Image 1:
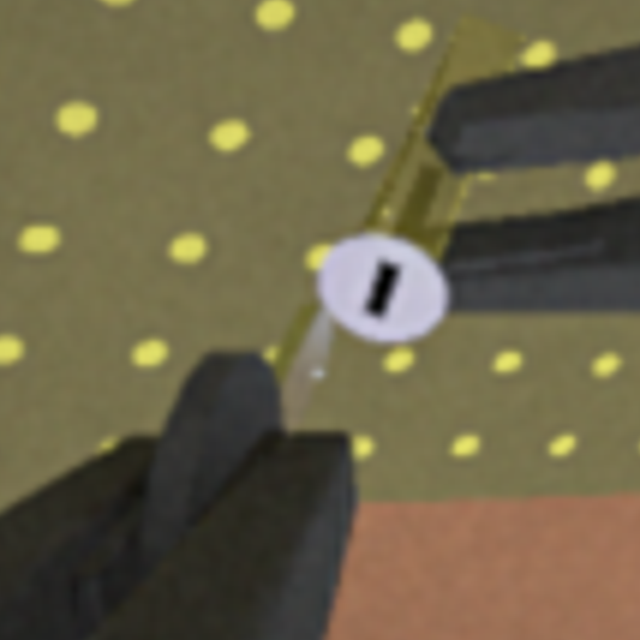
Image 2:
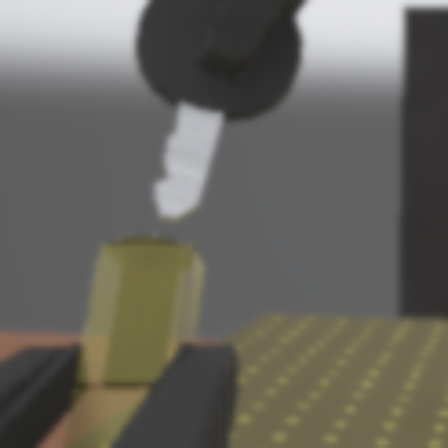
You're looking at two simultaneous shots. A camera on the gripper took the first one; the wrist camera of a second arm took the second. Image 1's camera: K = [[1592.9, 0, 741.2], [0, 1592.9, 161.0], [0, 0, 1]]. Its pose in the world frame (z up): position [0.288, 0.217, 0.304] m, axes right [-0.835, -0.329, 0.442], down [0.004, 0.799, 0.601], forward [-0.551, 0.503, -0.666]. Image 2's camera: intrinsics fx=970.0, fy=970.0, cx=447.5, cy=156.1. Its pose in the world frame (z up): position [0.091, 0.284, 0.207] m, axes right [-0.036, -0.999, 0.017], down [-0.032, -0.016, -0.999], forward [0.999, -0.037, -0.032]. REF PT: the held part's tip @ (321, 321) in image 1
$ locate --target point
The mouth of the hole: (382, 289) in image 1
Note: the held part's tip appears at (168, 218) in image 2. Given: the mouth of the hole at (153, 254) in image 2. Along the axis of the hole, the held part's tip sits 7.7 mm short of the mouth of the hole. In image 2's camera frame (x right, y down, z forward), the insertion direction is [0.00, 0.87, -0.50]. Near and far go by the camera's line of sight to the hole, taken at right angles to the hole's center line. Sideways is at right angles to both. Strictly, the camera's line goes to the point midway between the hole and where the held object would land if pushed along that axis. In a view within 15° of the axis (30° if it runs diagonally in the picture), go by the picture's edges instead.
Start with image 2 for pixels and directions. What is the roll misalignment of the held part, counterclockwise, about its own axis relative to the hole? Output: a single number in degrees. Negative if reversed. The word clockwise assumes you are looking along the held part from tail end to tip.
19
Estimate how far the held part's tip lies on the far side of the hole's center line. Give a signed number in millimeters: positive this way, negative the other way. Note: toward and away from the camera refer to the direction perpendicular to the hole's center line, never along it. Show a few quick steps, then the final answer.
Image 2: tip at (168, 218), hole at (153, 254)
Image 1: tip at (321, 321), hole at (382, 289)
Let g be the gap along the axis, d the offset away from image 2's camera, and s the offset to the right in image 2
s ≈ 1.3 mm
In image 2 it looks 5.6 mm out along the axis: 0.92 g - 0.39 d = 5.6
In image 1 it looks -4.1 mm across the axis (right is positive): -0.93 d - 0.37 s = -4.1
Solving: g = 7.7 mm, d = 3.9 mm
Answer: 3.9
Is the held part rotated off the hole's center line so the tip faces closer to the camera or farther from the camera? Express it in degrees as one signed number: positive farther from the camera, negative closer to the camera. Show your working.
Tip at (168, 218)
20 mm back along its center line: (202, 106)
If it were straight, that would be at (185, 106)
The difference has a component of 3.3 px closer to the camera
At about 3.27 px/mm, that's 3.3 / 3.27 = 1.0 mm
Its tail end leans asin(1.0 / 20) = 3° that way, so its tip points farther from the camera
Answer: 3
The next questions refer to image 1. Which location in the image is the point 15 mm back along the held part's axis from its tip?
(279, 406)
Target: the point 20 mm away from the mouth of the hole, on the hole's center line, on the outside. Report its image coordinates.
(326, 417)
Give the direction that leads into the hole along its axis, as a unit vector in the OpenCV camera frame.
[0.06, -0.51, 0.86]
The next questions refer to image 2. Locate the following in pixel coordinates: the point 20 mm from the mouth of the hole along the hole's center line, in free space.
(172, 134)
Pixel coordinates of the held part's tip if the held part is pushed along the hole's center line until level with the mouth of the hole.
(161, 266)
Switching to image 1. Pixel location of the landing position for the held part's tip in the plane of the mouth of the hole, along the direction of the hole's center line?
(343, 275)
